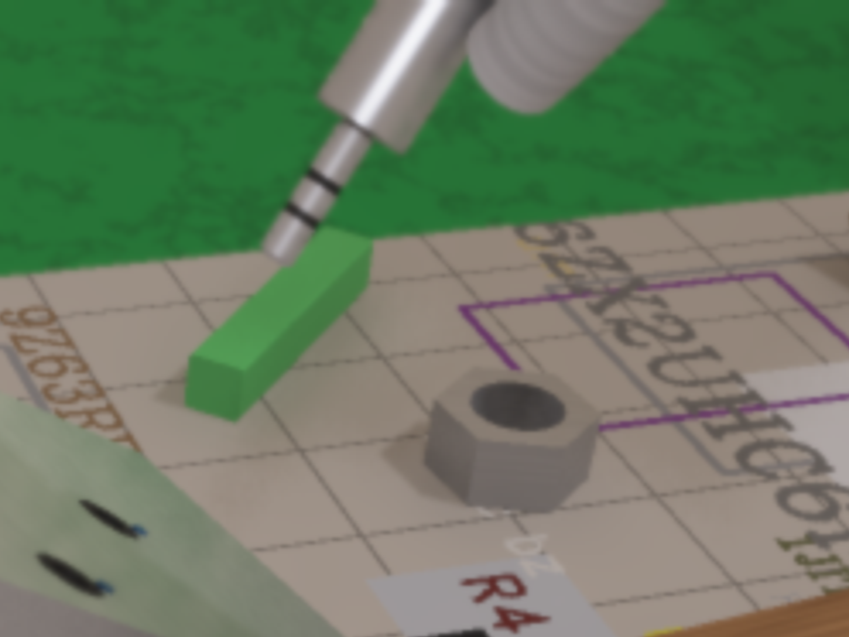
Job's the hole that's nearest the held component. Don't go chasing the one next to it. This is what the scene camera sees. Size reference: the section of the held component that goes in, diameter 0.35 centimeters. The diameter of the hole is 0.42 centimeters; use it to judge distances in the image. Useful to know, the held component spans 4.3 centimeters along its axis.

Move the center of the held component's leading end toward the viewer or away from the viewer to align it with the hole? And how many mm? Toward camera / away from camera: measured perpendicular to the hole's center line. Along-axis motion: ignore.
toward, 0.1 mm

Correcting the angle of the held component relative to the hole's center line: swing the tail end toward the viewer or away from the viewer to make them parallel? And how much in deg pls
toward, 3 degrees
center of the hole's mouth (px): (70, 575)
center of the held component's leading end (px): (273, 260)
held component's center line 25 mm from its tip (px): (429, 17)
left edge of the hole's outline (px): (51, 563)
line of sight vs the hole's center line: 77 degrees
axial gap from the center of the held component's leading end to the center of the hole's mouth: 35.0 mm
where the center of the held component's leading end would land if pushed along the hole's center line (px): (74, 577)
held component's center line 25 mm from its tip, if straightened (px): (427, 15)
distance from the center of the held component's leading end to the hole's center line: 0.5 mm
